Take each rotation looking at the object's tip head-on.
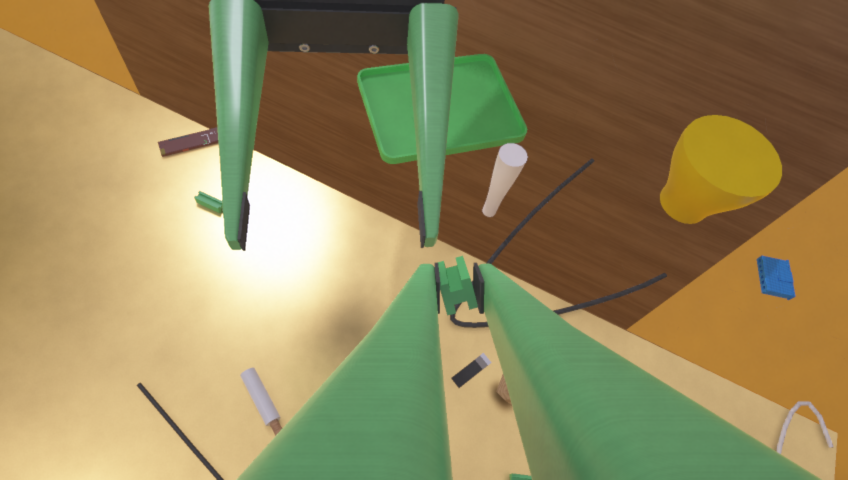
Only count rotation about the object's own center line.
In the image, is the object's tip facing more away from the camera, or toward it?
away
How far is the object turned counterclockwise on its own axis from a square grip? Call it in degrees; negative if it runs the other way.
-15.2
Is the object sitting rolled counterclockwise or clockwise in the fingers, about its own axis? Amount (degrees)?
clockwise, 15.2 degrees
